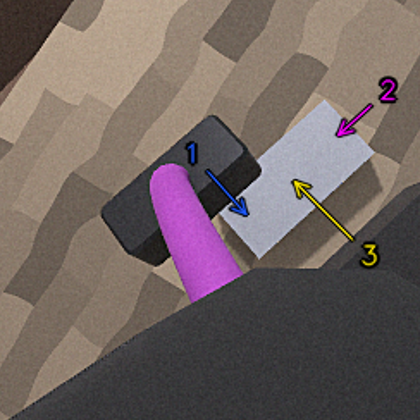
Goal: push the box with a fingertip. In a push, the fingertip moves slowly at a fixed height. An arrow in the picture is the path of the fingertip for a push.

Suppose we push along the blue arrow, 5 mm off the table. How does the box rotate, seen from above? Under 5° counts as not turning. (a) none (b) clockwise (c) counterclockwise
c
